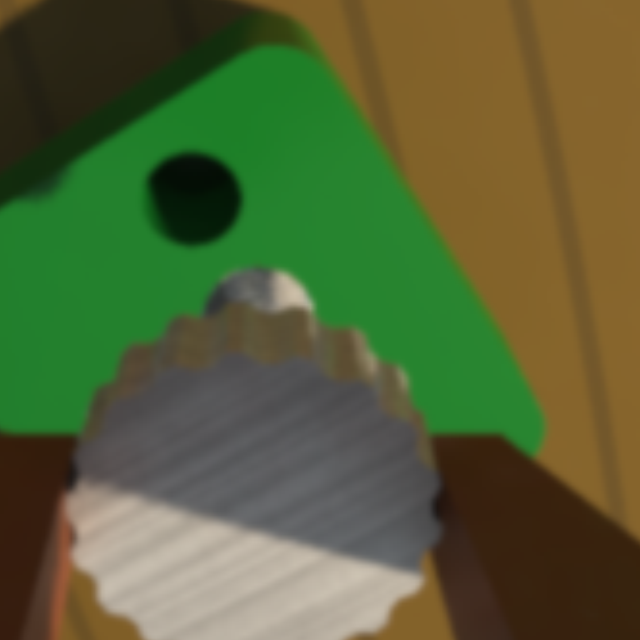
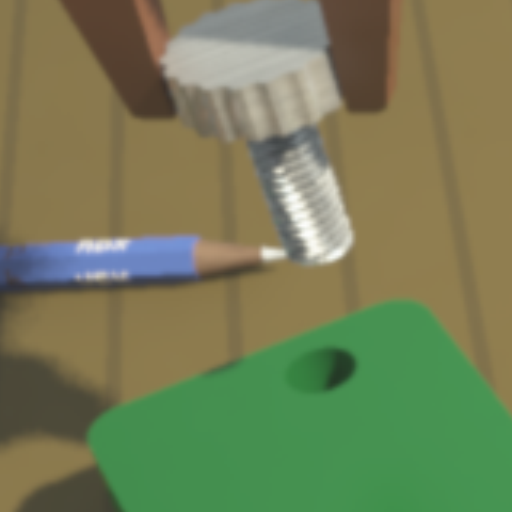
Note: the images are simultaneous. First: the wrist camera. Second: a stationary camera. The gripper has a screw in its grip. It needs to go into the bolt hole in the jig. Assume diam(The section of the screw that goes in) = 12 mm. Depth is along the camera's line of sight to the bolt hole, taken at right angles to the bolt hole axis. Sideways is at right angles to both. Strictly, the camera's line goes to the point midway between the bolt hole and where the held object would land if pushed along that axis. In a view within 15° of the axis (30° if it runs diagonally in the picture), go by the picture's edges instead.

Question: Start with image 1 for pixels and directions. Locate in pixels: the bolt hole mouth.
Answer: (191, 199)
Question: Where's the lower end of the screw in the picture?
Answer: (257, 316)
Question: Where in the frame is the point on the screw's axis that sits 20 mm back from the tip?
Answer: (255, 400)
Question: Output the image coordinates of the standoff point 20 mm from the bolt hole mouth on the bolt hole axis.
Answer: (189, 256)
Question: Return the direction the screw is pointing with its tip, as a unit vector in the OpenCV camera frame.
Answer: [0.04, -0.25, 0.97]
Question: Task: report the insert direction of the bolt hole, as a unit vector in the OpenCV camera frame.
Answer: [0.00, -0.28, 0.96]
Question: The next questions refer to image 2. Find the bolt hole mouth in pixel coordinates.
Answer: (321, 370)
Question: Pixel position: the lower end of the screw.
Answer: (319, 246)
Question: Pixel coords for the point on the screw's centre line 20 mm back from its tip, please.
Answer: (287, 150)
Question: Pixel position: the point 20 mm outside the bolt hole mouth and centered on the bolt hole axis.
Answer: (294, 284)
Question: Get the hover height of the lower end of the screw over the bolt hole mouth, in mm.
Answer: 30.2
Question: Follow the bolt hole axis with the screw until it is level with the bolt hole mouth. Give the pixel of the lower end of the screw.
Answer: (358, 379)
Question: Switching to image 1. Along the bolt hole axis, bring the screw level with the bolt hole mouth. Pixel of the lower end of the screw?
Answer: (249, 220)
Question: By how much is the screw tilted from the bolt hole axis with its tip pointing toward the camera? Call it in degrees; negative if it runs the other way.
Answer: -1
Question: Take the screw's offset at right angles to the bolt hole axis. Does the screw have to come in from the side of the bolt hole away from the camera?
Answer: Yes
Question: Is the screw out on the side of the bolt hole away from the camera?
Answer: Yes
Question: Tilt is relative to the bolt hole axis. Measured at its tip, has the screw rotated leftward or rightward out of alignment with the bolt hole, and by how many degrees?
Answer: Rightward, 2°
